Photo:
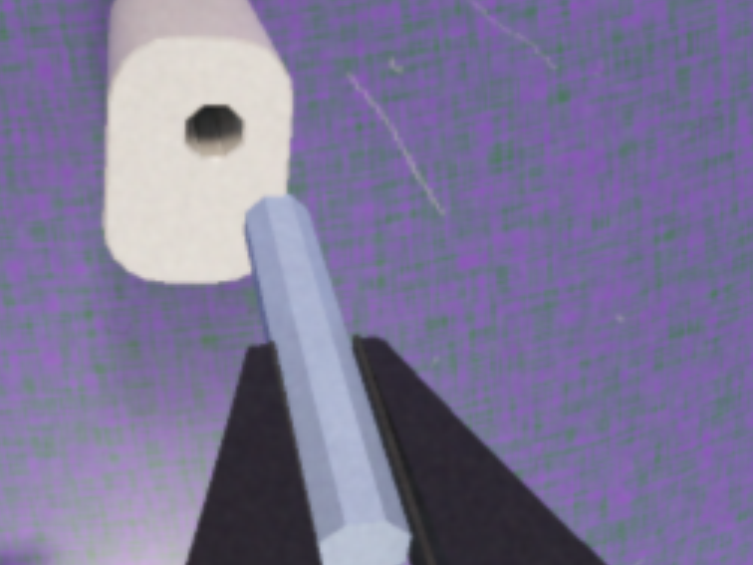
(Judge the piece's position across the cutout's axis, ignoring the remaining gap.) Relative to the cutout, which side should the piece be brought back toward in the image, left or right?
Left

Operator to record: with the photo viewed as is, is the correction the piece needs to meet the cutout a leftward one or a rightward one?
Leftward

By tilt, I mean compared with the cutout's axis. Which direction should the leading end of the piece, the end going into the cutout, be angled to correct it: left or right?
left

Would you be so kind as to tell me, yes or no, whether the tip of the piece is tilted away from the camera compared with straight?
No
